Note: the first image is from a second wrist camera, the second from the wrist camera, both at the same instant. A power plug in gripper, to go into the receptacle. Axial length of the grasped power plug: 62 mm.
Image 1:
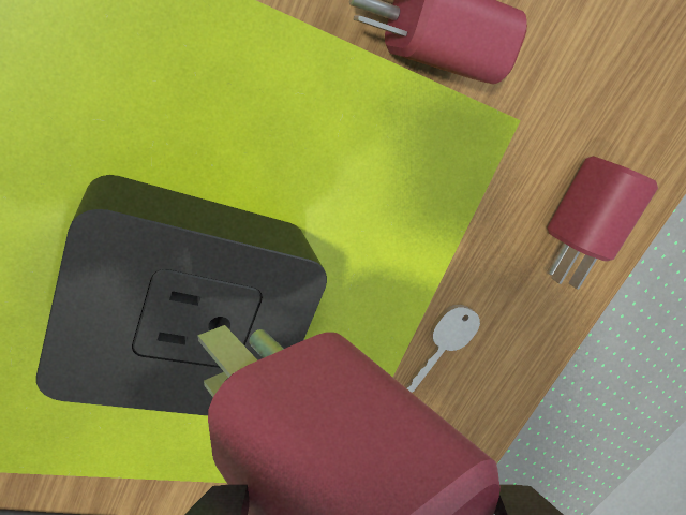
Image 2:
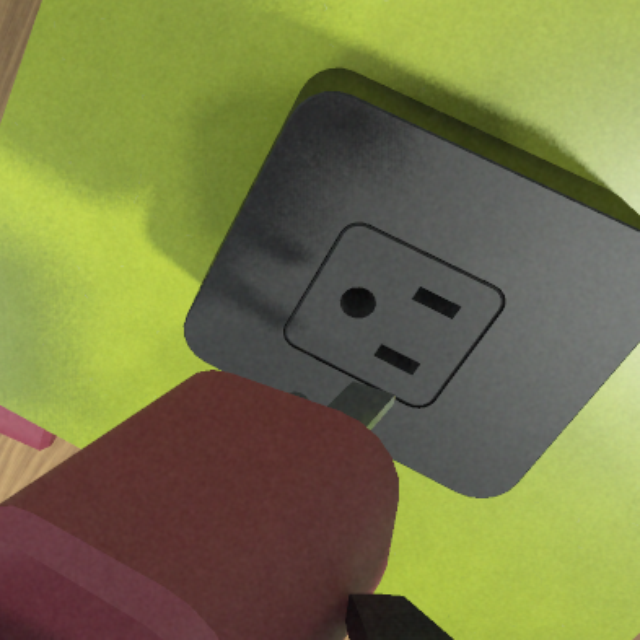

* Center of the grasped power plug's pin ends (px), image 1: (234,346)
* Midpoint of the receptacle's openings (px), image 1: (198,322)
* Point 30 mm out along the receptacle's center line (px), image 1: (204,395)
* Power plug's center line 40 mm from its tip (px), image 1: (342,465)
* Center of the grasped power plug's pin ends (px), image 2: (335,417)
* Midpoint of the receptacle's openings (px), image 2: (388,318)
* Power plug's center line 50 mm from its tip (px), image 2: (147,607)
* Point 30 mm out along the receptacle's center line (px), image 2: (396,409)
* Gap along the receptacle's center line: 23.5 mm
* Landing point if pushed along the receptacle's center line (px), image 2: (338,347)
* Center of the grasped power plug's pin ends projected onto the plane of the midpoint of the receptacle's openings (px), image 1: (224,295)

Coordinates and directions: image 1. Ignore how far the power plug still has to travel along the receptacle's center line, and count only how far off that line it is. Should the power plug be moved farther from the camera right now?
Yes

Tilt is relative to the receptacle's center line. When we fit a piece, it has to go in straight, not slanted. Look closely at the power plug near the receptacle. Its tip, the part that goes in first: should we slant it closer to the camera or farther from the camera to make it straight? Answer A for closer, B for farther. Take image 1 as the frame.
B

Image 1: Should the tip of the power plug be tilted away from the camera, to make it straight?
Yes

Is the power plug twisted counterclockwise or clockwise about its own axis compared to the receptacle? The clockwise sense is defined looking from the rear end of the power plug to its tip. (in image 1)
Counterclockwise

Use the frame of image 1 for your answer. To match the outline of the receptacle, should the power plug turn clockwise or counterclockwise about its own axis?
Clockwise

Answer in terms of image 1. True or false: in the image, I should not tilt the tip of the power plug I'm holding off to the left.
True

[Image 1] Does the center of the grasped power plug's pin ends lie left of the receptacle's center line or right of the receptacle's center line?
Right

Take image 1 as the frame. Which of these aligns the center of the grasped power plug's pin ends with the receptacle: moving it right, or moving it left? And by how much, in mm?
Left, 7.8 mm

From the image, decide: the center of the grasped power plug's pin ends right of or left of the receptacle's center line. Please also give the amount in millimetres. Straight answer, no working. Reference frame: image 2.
Left, 8.6 mm

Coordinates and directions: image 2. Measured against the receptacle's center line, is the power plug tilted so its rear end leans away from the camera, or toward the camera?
Toward

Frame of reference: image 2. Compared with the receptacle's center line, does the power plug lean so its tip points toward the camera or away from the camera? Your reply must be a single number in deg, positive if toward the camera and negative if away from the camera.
-6
